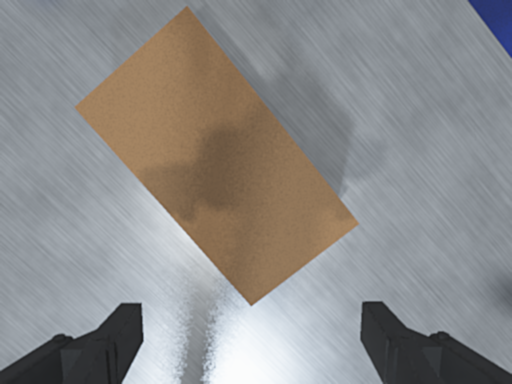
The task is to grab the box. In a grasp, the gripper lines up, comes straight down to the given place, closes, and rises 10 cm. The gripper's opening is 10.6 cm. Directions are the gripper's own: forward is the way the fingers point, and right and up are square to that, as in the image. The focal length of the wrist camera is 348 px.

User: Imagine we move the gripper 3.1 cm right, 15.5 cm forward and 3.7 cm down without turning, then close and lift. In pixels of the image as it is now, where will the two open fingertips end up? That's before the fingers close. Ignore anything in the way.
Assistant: [229, 269] and [341, 268]

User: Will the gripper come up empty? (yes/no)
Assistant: yes

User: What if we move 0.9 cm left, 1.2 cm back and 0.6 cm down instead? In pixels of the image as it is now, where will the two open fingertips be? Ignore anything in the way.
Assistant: [115, 347] and [348, 345]
